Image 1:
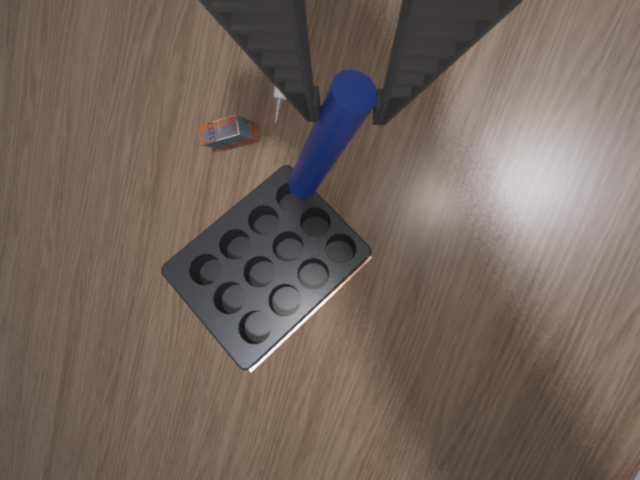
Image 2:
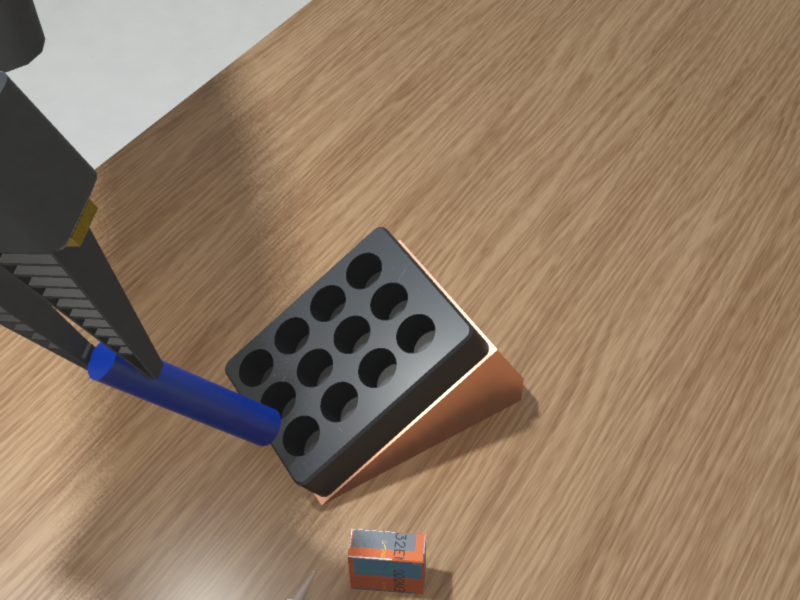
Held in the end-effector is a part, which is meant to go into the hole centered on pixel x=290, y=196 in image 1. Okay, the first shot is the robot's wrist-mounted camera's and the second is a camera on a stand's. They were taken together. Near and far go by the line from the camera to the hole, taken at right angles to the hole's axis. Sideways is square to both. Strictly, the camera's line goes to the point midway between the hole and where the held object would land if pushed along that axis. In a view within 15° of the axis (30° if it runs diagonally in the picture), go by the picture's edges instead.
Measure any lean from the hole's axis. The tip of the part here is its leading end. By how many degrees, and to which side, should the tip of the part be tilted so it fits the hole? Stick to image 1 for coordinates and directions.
13.7° to the right

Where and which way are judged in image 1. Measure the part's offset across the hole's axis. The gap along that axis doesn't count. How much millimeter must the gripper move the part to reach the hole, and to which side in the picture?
9.3 mm to the left

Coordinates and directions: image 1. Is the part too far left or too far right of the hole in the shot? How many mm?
Right, 9.3 mm

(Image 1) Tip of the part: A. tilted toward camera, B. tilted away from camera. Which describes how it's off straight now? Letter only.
B
